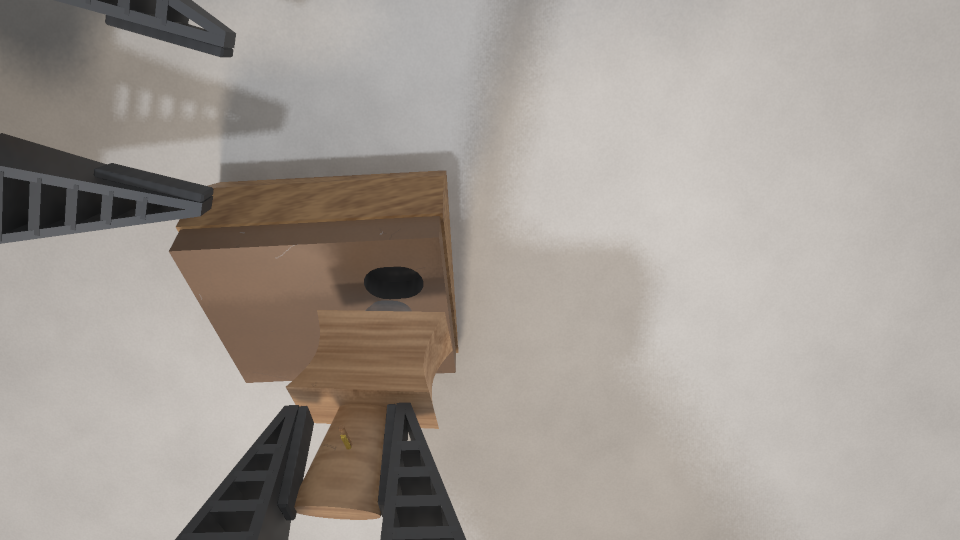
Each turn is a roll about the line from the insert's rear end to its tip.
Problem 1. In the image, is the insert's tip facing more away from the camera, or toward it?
away
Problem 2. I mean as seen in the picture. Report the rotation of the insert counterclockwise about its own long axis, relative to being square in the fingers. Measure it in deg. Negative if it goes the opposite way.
5.6
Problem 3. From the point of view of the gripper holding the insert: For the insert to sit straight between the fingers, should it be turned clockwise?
yes
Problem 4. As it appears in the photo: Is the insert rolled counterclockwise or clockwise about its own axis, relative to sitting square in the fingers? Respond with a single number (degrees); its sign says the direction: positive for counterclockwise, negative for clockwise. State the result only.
5.6
